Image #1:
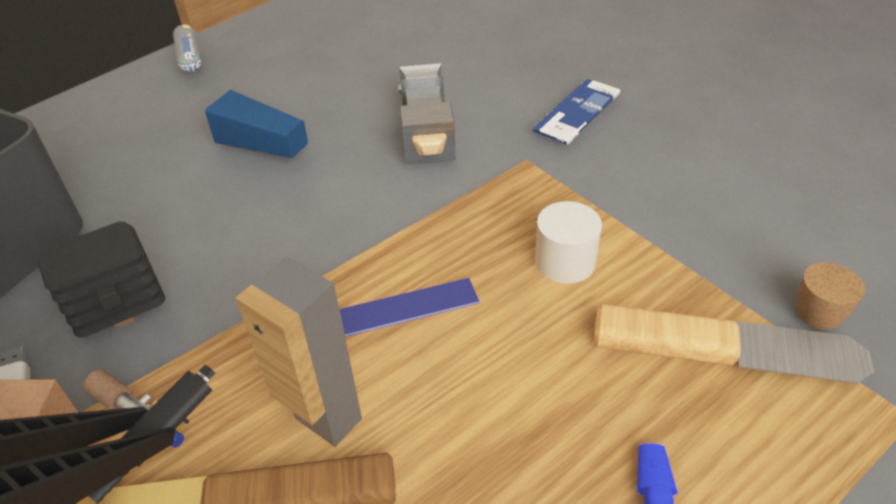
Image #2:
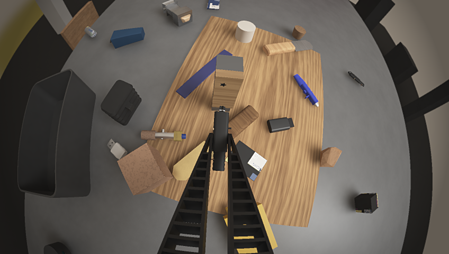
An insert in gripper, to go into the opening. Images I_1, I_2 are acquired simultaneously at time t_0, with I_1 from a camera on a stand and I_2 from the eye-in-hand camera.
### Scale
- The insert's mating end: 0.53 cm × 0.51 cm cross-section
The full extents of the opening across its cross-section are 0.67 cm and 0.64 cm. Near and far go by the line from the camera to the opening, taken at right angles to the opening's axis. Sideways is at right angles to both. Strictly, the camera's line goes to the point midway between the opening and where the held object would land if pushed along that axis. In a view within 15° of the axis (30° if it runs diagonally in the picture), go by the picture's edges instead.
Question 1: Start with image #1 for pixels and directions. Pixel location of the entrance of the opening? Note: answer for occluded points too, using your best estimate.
(257, 329)

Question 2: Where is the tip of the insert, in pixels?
(211, 369)

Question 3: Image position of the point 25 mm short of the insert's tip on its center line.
(158, 423)

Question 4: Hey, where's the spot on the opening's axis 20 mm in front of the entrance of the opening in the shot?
(216, 364)

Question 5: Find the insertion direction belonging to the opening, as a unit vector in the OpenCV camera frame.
[0.60, -0.58, 0.55]

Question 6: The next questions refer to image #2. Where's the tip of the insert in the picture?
(222, 106)

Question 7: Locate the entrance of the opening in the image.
(223, 84)

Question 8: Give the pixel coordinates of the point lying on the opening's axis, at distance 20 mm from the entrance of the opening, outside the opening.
(222, 103)

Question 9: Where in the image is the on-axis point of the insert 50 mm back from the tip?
(218, 164)

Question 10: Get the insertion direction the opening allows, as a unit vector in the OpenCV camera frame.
[0.03, -0.95, 0.31]

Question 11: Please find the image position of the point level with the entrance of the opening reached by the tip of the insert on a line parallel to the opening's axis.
(223, 84)

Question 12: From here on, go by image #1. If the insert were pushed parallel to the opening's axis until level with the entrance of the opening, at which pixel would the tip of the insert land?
(257, 329)

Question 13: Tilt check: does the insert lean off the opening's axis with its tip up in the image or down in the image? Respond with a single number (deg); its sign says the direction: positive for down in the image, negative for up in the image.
-5

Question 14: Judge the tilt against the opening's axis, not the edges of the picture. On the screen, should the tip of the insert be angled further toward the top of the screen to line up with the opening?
No

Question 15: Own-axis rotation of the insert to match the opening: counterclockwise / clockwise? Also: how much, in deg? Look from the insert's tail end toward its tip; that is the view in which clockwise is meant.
Can't tell exactly from this view: somewhere between 12 degrees clockwise and 20 degrees counterclockwise. A closer look or another angle would help.

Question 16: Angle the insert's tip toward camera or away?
away

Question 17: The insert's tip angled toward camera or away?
toward
